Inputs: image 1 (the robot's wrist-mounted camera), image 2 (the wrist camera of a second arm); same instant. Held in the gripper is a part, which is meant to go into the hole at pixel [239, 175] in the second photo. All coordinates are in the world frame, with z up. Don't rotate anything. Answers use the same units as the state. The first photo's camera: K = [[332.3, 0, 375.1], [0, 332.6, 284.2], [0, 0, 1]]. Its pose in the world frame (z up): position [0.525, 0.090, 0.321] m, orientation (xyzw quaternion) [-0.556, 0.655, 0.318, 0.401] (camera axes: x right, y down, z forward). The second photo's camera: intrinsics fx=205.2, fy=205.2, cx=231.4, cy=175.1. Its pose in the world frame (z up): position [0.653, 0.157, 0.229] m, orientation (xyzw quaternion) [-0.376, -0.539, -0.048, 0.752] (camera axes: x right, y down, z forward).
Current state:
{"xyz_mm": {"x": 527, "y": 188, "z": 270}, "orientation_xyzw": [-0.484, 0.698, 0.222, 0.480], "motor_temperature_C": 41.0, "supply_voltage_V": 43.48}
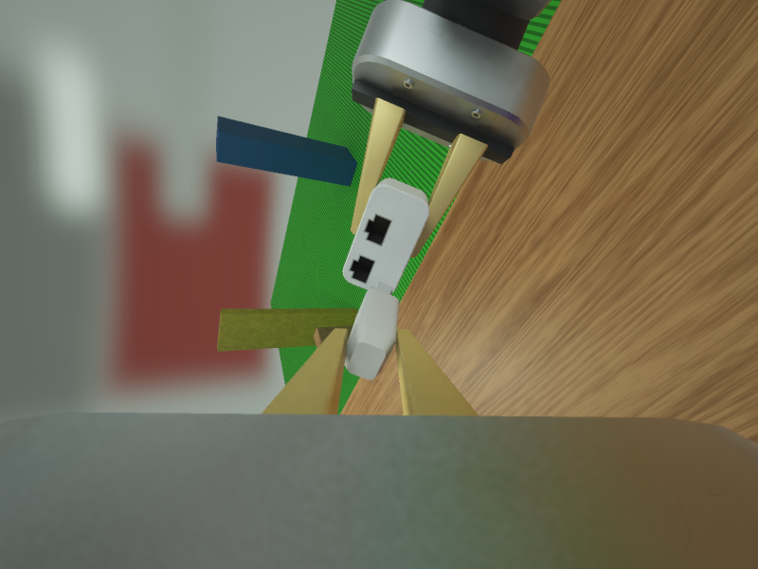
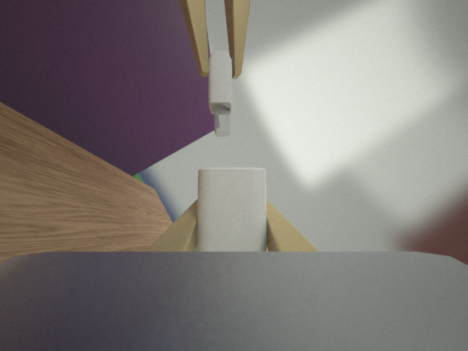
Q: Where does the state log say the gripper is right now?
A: {"x": 527, "y": 188, "z": 270}

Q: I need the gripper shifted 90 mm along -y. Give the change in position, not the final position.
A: {"x": 0, "y": -90, "z": 0}
